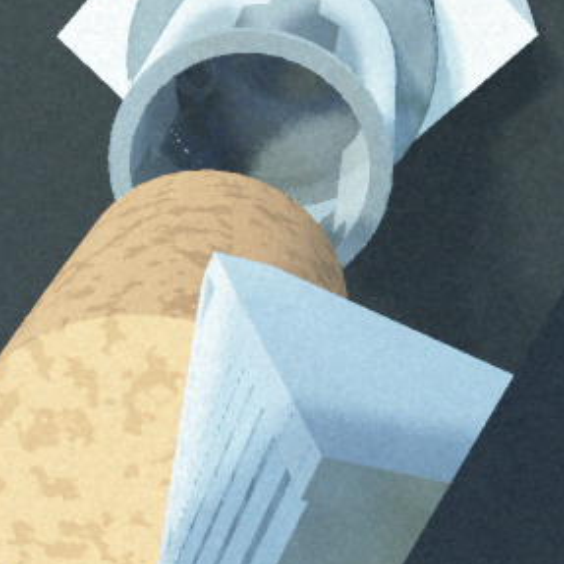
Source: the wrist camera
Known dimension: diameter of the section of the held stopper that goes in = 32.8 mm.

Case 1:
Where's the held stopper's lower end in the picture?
(207, 301)

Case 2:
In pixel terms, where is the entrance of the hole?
(247, 173)

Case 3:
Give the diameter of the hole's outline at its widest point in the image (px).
240

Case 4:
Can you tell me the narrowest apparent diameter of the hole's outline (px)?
225

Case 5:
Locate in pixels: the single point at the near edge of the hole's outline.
(281, 57)

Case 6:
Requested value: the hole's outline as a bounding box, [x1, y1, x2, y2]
[129, 53, 369, 279]

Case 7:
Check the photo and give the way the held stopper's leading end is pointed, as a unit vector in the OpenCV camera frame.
[0.17, -0.52, 0.84]

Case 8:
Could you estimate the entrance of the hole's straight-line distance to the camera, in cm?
16.0 cm

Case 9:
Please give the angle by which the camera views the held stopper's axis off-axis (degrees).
26

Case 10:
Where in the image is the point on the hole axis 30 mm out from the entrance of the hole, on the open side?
(217, 273)

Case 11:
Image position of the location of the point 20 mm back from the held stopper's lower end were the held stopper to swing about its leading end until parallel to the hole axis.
(178, 400)

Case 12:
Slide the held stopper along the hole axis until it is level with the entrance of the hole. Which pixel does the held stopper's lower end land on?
(246, 172)

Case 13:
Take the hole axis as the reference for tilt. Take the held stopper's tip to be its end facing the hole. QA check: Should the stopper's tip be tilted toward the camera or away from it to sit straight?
The tip should be tilted 3° toward the camera.

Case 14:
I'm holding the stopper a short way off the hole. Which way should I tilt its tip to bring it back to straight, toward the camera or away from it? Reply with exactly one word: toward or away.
toward

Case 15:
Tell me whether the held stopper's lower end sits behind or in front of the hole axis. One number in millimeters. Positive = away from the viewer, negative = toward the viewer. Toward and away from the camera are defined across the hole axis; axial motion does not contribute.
-0.1
